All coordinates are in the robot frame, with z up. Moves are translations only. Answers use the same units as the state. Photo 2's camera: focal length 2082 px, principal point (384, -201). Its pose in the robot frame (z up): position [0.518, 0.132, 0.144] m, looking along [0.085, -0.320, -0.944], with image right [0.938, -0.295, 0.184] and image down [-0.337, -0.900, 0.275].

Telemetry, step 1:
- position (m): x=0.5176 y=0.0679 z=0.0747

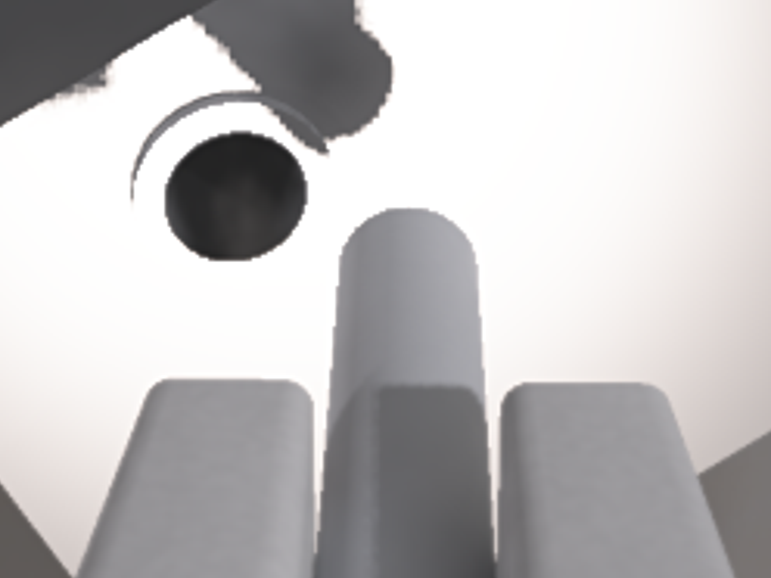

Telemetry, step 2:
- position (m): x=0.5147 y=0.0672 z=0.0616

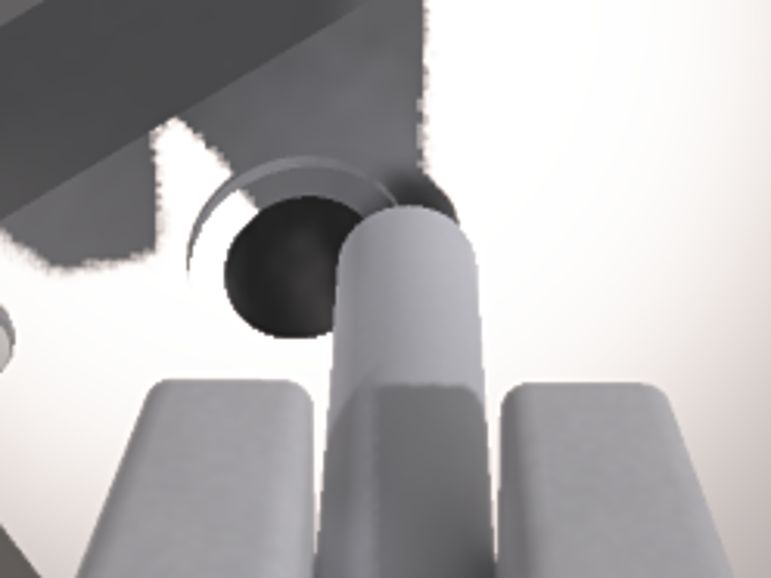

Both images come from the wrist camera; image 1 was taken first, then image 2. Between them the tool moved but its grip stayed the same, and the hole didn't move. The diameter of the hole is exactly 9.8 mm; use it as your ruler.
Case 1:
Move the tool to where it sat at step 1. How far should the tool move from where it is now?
x=0.0029 y=0.0007 z=0.0131
